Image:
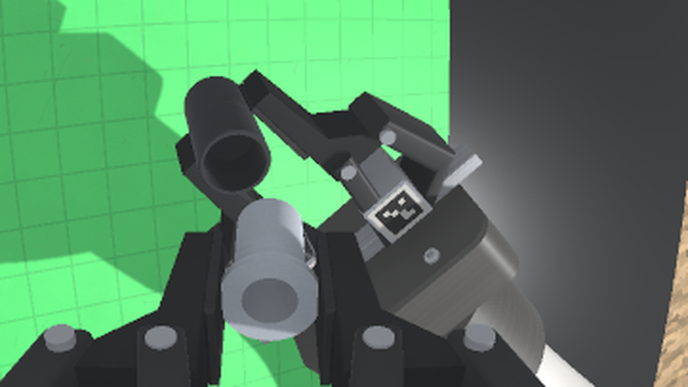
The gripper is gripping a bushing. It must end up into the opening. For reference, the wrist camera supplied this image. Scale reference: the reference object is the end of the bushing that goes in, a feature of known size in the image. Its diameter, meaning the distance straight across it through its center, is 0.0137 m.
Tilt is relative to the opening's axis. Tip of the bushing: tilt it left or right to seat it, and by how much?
Left by 11°

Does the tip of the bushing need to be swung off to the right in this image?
No.

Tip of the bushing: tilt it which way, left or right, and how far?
11° to the left

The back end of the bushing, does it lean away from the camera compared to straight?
No

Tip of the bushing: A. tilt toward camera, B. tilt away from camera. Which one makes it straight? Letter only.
A

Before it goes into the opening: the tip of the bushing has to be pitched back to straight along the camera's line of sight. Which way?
Toward the lens

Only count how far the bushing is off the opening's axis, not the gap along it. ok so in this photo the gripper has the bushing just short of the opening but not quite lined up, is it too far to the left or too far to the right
too far to the right

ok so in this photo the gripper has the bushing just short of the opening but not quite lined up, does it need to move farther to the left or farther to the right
farther to the left
